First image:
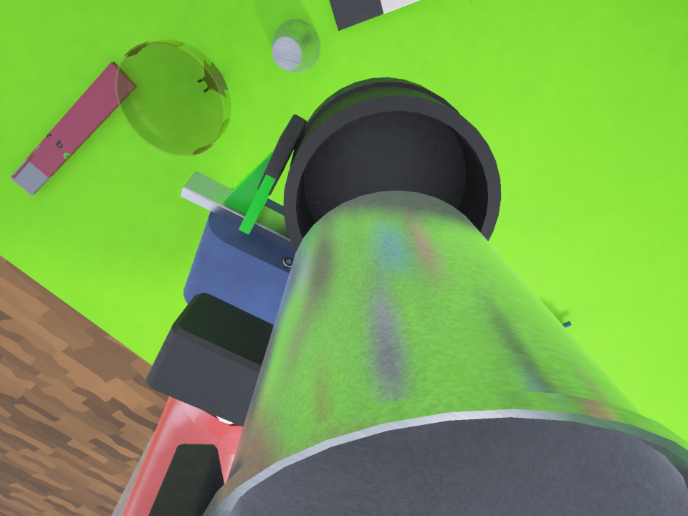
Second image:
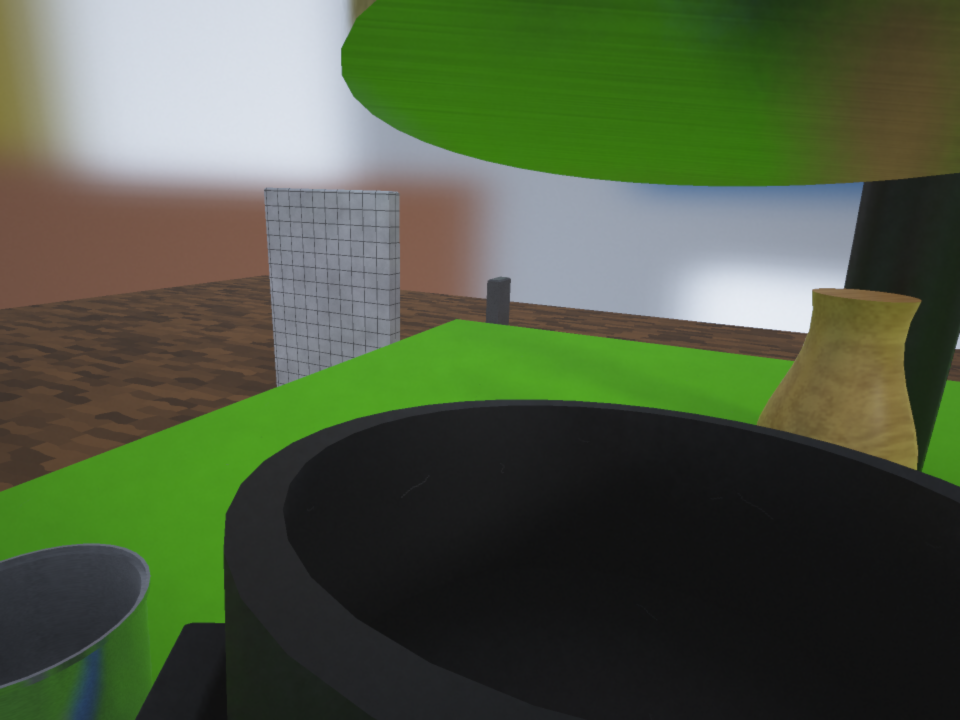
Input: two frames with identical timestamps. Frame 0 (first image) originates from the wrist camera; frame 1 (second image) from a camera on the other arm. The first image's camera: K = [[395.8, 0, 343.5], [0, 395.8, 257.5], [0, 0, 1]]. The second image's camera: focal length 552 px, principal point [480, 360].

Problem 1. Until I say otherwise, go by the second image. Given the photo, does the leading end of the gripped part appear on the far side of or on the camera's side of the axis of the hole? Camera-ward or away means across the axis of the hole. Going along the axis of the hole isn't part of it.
Camera's side
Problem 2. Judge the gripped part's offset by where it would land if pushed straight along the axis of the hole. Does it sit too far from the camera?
No.
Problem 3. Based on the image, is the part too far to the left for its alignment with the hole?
No
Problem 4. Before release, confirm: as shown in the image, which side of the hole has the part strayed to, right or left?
Right
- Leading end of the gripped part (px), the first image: [389, 283]
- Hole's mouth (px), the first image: [391, 211]
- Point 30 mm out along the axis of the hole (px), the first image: [403, 256]
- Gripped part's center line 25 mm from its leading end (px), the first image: [403, 351]
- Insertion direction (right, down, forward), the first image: [0.01, -0.48, 0.88]
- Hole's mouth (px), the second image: [624, 481]
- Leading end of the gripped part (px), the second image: [715, 124]
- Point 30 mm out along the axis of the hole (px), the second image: [654, 147]
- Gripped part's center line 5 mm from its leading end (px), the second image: [726, 47]
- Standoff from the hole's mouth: 30 mm
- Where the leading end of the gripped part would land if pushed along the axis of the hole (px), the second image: [673, 522]
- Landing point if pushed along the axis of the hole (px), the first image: [380, 235]
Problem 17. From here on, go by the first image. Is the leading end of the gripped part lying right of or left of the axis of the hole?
Left
